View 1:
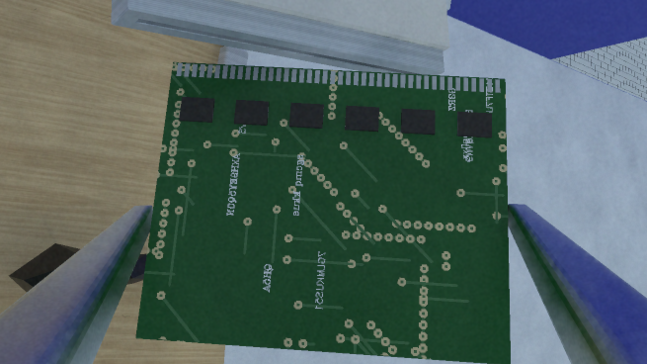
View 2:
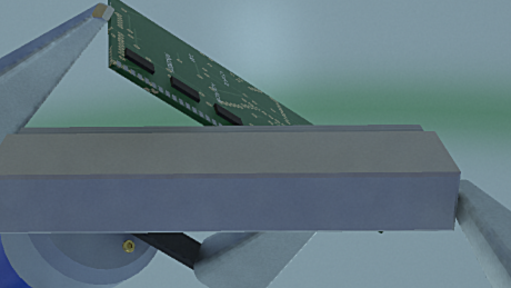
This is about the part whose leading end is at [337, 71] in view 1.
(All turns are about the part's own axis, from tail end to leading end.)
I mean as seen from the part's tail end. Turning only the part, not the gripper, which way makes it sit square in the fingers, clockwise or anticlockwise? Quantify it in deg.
0.1° anticlockwise
